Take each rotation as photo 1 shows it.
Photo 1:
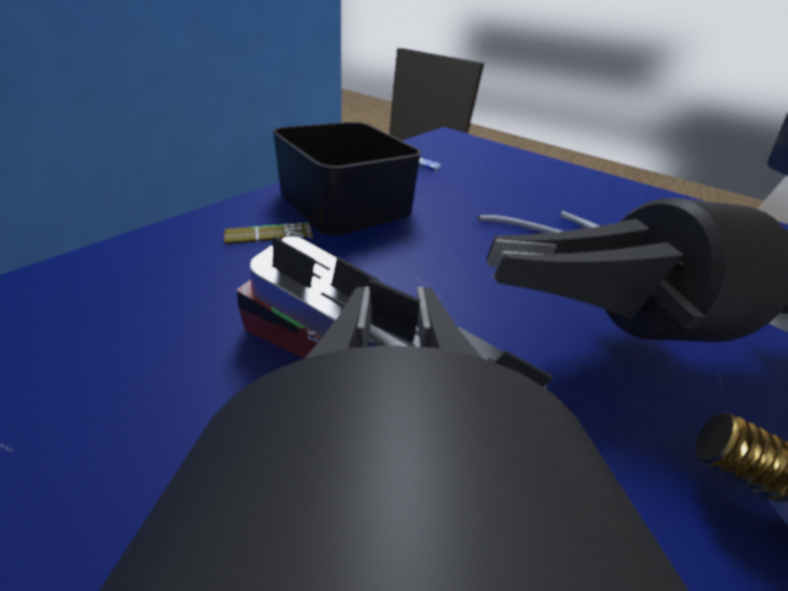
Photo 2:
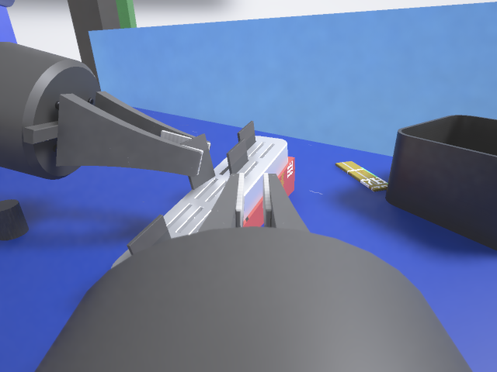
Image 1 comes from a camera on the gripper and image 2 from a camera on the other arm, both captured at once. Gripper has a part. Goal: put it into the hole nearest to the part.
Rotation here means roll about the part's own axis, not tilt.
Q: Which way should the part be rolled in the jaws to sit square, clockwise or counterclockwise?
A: Counterclockwise
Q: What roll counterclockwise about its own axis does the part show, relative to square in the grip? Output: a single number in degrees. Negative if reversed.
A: -28
